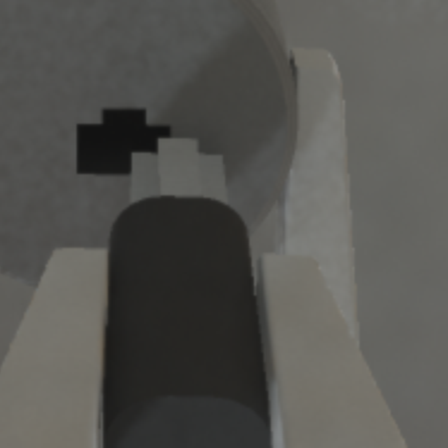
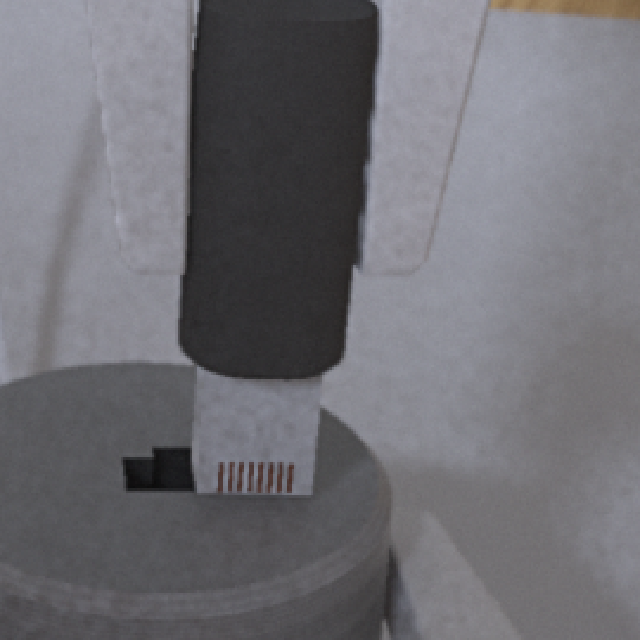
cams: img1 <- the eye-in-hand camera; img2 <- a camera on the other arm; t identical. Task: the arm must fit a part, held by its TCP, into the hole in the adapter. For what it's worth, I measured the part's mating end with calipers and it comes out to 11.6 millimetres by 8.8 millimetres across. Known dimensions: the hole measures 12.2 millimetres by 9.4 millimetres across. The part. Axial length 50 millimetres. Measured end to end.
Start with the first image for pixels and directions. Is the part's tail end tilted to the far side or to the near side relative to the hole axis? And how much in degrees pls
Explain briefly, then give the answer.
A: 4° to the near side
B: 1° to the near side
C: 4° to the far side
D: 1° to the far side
Tip at [176, 175]
30 mm back along its center line: [182, 318]
If it were straight, that would be at [178, 302]
The difference has a component of 16.3 px to the far side
At about 8.12 px/mm, that's 16.3 / 8.12 = 2.0 mm
Its tail end leans asin(2.0 / 30) = 4° that way, so its tip points to the near side
Final answer: C
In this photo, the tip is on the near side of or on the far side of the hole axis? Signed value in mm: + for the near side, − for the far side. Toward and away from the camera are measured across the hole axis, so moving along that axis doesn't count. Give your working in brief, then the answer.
The first image: tip at [176, 175], hole at [123, 149]
The second image: tip at [250, 477], hole at [181, 474]
Let g be the gap along the axis, d the offset away from the first image's camera, and s the offset to the right in the first image
s ≈ 6.8 mm
In the first image it looks 2.8 mm out along the axis: 0.44 g + 0.9 d - 0.04 s = 2.8
In the second image it looks 0.0 mm out along the axis: 0.87 g - 0.49 d + 0.05 s = 0.0
Solving: g = 1.2 mm, d = 2.8 mm
Final answer: -2.8
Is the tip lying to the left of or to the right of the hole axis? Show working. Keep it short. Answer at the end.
Tip at [176, 175], hole at [123, 149]
Gap along the axis ≈ 1.2 mm
Pushed straight in, it lands at [176, 170]
Its miss has a component of 52.7 px right
Scale that way ≈ 7.73 px/mm
Offset = 52.7 / 7.73 = 6.8 mm
Final answer: Right
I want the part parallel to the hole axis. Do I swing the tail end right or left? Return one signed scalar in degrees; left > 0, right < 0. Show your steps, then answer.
Tip at [176, 175]
30 mm back along its center line: [182, 318]
If it were straight, that would be at [178, 302]
The difference has a component of 4.7 px right
At about 9.21 px/mm, that's 4.7 / 9.21 = 0.5 mm
Its tail end leans asin(0.5 / 30) = 1° that way, so its tip points left
Final answer: +1
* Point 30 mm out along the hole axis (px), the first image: [116, 272]
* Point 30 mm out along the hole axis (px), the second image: [190, 204]
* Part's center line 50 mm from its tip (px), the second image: [287, 6]
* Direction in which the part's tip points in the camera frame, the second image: [-0.03, 0.94, 0.35]
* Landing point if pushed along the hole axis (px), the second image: [249, 488]
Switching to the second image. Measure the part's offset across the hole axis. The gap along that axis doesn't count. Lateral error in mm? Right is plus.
7.1 mm
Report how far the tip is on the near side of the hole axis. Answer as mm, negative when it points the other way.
+2.0
